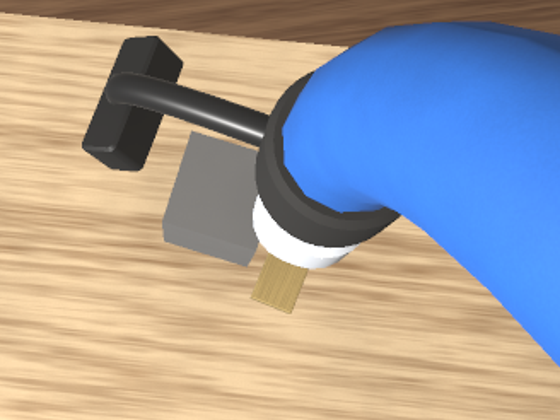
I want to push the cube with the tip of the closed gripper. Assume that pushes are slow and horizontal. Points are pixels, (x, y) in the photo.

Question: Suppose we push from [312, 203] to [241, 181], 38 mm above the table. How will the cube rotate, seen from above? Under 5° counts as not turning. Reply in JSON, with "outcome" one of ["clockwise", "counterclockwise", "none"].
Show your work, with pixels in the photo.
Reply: In the photo, it goes mostly left.
The center of mass is at [220, 202]. Projected to the push's height, it's at [221, 197].
The push's line passes above the center of mass.
Pushing left, above the center of mass, turns it counterclockwise.
Answer: {"outcome": "counterclockwise"}
